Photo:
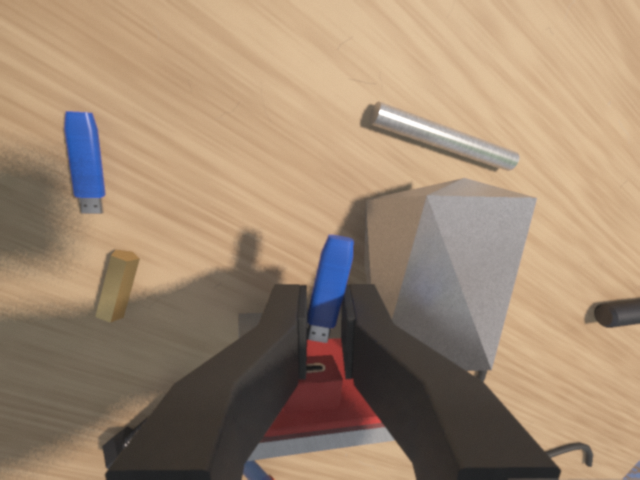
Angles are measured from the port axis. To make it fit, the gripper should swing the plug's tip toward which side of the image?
Right
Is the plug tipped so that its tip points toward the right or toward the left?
Its tip points toward the left.
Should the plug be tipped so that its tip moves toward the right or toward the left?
Its tip should move toward the right.
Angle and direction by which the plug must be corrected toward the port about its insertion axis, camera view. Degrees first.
13° counterclockwise
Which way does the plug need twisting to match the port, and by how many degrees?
Counterclockwise, 13°
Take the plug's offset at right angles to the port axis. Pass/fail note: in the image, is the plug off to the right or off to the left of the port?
Off to the right
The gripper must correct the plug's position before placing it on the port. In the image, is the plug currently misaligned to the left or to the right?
To the right
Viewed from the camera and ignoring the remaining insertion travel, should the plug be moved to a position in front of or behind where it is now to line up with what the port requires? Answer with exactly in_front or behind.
in_front
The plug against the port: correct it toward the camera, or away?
toward the camera
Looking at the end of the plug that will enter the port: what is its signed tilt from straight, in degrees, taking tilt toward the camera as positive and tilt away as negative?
2°
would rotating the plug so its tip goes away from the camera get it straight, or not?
yes
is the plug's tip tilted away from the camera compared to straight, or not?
no
